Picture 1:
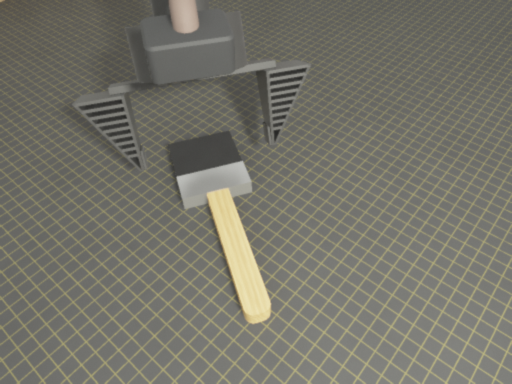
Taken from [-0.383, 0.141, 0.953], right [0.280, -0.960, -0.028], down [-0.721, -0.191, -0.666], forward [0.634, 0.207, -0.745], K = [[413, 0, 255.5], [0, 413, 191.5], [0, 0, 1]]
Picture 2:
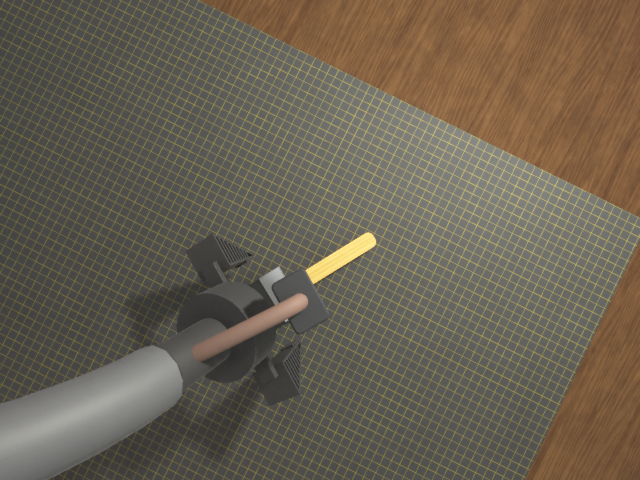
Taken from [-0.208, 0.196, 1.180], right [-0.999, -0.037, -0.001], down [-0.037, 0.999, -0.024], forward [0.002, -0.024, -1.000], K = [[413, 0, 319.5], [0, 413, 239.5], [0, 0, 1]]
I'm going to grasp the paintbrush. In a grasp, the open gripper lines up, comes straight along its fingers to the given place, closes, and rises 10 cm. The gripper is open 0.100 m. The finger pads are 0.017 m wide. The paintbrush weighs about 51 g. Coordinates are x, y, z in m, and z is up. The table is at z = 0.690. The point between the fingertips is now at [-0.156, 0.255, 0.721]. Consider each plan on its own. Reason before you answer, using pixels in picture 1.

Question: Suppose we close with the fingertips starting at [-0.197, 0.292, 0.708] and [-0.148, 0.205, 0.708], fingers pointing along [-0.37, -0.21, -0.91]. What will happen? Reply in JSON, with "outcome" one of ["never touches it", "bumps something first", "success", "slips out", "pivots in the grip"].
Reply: Open fingertips: [149, 191] and [270, 169]
Their height above the table: 0.018 m
Way in: clear.
Between the pads: nothing. They close 0.002 m short of it.
Answer: {"outcome": "never touches it"}

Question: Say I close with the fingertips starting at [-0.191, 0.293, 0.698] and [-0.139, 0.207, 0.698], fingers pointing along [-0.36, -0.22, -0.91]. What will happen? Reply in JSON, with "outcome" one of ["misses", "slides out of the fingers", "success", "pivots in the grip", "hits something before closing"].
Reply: Open fingertips: [154, 194] and [270, 170]
Their height above the table: 0.008 m
Way in: clear.
The fingers overlap it by 0.009 m from their tips.
Width at the pads: 0.058 m
Once gripped, the pads press on it head-on.
Weight: about 51 g
Center of mass: [217, 193]
The pads can hold that.
Answer: {"outcome": "success"}

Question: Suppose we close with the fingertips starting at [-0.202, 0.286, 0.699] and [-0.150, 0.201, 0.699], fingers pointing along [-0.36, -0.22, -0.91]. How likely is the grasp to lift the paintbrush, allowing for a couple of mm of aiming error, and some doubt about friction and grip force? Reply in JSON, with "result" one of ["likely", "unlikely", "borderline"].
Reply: Open fingertips: [156, 206] and [274, 179]
Their height above the table: 0.009 m
Way in: clear.
The fingers overlap it by 0.009 m from their tips.
Width at the pads: 0.058 m
Once gripped, the pads press on it head-on.
Weight: about 51 g
Center of mass: [217, 193]
The pads can hold that.
Answer: {"result": "likely"}

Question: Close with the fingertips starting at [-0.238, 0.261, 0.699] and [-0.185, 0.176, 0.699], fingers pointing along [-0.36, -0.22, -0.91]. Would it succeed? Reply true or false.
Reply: Open fingertips: [165, 248] and [293, 218]
Their height above the table: 0.009 m
Way in: clear.
The fingers overlap it by 0.008 m from their tips.
Width at the pads: 0.018 m
Once gripped, the pads press on it head-on.
Weight: about 51 g
Center of mass: [217, 193]
The pads can hold that.
Answer: true

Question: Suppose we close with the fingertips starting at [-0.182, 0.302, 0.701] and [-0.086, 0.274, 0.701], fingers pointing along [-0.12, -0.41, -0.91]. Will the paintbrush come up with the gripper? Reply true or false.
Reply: Open fingertips: [148, 182] and [217, 118]
Their height above the table: 0.011 m
Way in: clear.
The fingers overlap it by 0.005 m from their tips.
They meet a corner or a slope.
That's too steep for friction to hold.
Answer: false

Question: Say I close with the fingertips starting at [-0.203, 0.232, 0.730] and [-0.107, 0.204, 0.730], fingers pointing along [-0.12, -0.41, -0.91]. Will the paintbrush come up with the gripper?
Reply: Open fingertips: [214, 193] and [283, 118]
Their height above the table: 0.040 m
Way in: clear.
Between the pads: nothing. They close 0.027 m short of it.
Answer: No
